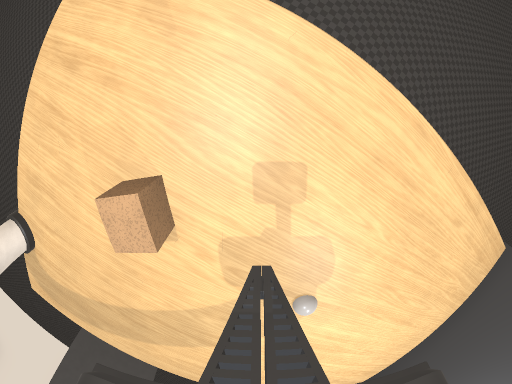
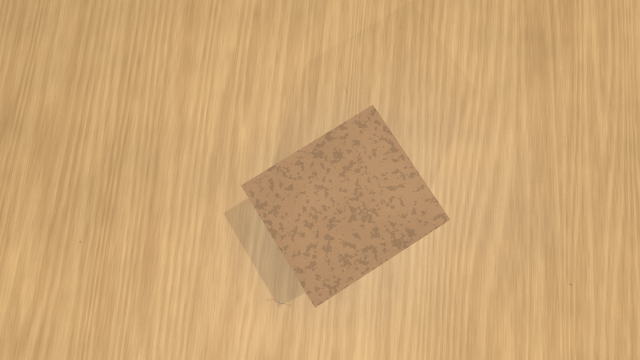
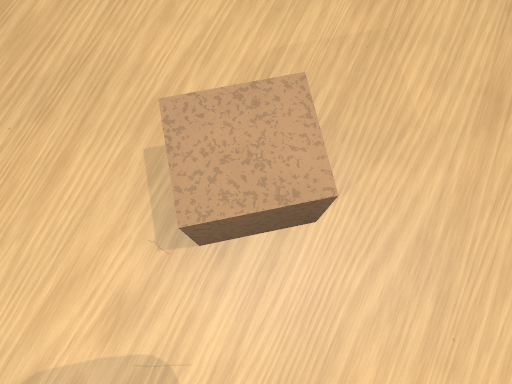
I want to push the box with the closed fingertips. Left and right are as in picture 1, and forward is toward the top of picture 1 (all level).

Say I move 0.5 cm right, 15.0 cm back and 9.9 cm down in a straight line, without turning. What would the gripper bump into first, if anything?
Nothing
